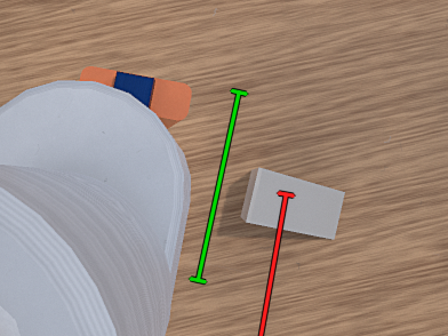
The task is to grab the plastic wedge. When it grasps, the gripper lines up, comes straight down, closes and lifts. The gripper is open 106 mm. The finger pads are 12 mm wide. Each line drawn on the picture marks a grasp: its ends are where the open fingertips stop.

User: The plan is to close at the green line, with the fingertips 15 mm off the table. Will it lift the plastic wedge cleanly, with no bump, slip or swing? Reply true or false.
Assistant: false
